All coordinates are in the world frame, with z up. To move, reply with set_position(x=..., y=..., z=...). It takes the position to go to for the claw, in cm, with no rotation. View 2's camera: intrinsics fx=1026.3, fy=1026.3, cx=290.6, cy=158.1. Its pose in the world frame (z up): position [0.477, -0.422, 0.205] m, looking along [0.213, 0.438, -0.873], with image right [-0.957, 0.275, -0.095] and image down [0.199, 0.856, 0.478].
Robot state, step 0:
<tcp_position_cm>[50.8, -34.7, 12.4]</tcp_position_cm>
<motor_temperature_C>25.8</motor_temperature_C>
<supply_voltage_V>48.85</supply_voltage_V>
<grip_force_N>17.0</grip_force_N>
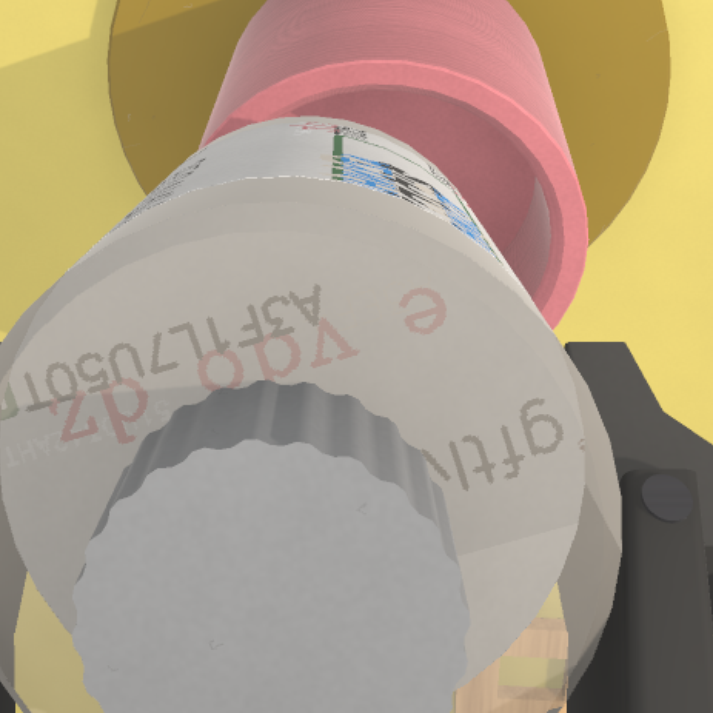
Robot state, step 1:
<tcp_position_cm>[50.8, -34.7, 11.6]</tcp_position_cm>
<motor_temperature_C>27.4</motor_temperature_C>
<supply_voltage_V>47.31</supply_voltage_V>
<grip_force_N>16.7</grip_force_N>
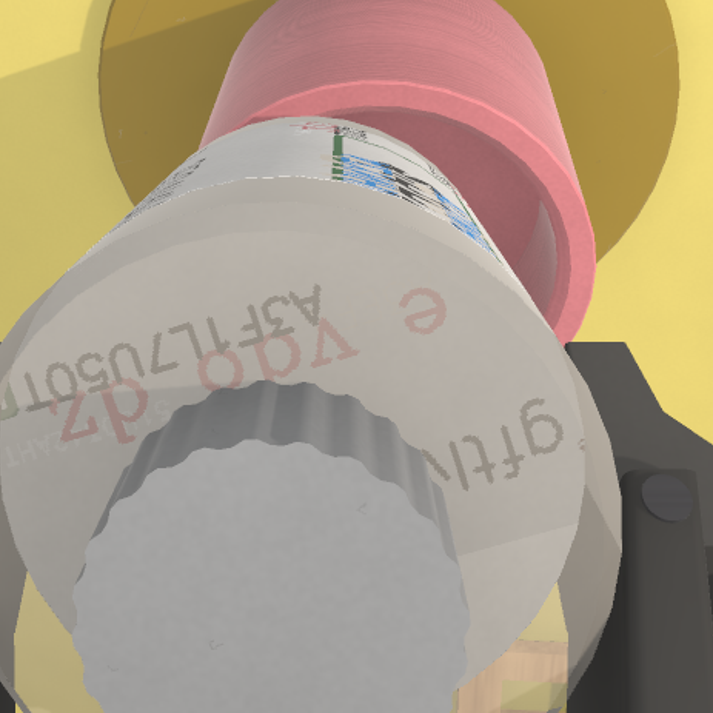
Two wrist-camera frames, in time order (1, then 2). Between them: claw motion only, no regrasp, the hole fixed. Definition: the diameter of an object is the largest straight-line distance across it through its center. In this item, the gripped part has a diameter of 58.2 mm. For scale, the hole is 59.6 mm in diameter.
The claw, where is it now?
[50.8, -34.7, 11.6]
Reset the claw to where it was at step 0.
set_position(x=50.8, y=-34.7, z=12.4)
